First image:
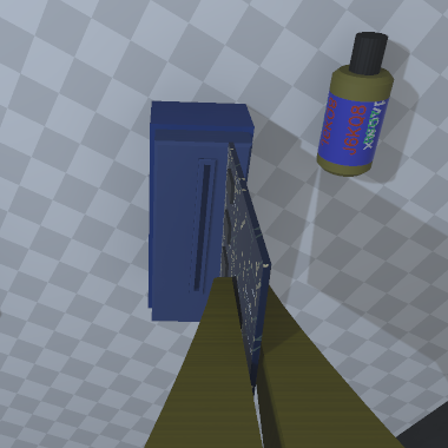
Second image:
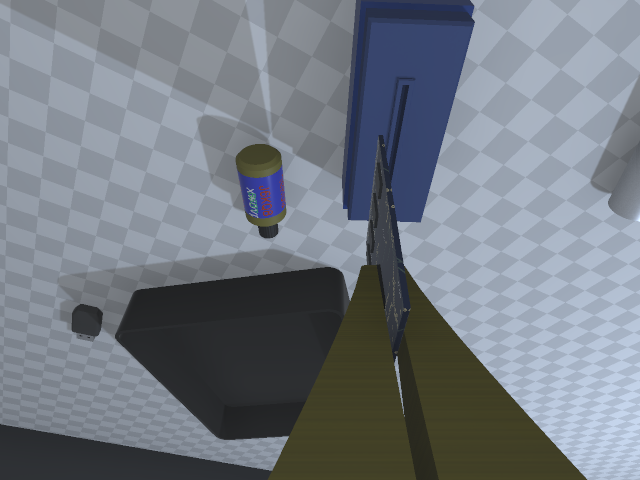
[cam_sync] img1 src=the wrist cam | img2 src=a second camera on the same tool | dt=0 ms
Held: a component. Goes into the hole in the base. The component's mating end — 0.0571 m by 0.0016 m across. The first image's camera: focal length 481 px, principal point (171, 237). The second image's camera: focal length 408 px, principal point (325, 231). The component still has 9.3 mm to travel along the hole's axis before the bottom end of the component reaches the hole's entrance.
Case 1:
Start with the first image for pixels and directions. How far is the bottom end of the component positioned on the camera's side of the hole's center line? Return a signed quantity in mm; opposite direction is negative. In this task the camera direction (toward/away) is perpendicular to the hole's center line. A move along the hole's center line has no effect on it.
10.7

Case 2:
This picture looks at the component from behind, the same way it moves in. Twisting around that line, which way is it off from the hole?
Counterclockwise.

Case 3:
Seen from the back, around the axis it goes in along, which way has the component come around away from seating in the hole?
Counterclockwise

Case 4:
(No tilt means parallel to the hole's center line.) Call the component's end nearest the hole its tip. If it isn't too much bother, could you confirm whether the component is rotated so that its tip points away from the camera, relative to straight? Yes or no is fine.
Yes

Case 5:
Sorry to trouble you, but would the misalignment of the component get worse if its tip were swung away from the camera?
Yes

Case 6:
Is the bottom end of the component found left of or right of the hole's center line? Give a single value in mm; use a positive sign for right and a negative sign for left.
9.3
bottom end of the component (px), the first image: (225, 220)
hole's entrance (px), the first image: (201, 233)
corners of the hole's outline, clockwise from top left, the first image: (204, 165), (210, 165), (199, 290), (193, 290)
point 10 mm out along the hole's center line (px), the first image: (203, 249)
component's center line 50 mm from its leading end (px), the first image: (244, 315)
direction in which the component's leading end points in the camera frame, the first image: [0.00, -0.52, 0.85]
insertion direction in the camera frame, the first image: [-0.01, -0.58, 0.82]
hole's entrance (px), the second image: (393, 156)
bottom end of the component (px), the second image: (373, 195)
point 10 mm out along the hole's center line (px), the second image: (396, 171)
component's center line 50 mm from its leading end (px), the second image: (385, 305)
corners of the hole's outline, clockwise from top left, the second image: (402, 85), (409, 85), (385, 211), (380, 211)
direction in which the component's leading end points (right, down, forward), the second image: [0.00, -0.74, 0.67]
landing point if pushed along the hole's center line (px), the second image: (371, 181)
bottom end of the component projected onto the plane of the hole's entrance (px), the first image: (223, 206)

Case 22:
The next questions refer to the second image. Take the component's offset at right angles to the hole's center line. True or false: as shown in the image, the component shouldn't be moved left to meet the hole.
True

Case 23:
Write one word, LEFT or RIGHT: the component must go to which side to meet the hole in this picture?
RIGHT
